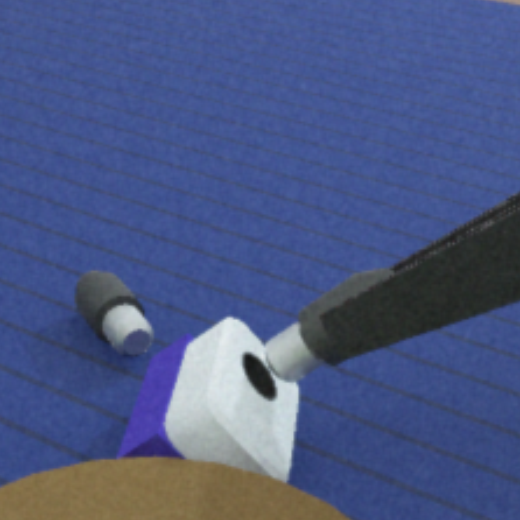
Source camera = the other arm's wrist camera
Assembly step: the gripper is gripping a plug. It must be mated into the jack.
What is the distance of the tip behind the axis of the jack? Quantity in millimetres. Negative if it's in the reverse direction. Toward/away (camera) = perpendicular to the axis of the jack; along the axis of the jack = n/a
0.0
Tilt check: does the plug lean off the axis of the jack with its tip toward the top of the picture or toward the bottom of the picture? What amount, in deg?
down, 0.3 degrees
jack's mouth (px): (259, 376)
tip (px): (275, 365)
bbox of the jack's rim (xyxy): [242, 354, 275, 398]
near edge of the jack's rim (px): (250, 381)
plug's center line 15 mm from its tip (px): (322, 335)
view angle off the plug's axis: 67.5 degrees
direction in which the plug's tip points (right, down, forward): [-0.76, 0.49, 0.43]
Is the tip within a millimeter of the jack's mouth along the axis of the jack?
no
